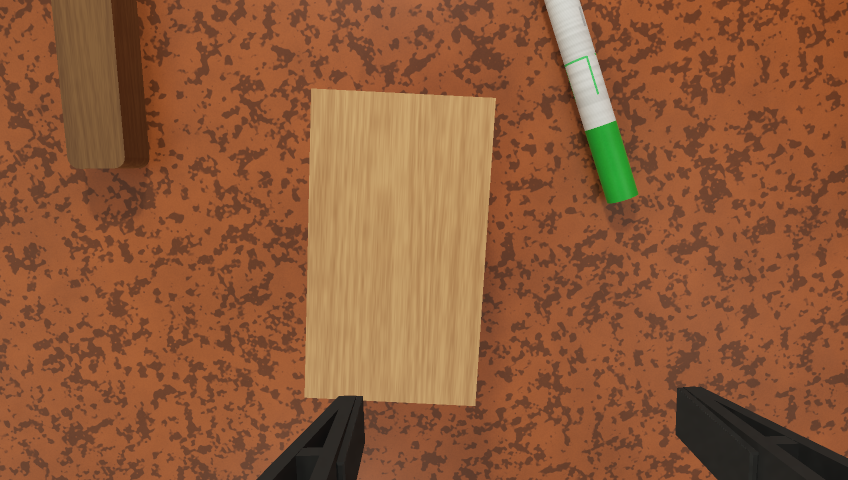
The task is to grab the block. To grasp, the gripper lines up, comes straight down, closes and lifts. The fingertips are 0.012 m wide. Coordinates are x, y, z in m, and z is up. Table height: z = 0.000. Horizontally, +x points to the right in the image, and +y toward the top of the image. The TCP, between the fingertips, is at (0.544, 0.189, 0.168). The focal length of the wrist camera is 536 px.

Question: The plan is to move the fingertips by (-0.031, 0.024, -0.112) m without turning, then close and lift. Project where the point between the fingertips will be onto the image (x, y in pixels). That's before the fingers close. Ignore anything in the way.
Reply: (408, 247)

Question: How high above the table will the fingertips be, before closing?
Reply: 0.056 m

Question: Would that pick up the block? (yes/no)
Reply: yes

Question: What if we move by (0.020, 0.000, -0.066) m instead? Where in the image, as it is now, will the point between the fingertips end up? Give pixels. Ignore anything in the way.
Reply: (542, 332)

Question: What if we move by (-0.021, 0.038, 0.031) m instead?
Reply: (437, 294)

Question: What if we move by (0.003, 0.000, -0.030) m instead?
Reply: (510, 368)
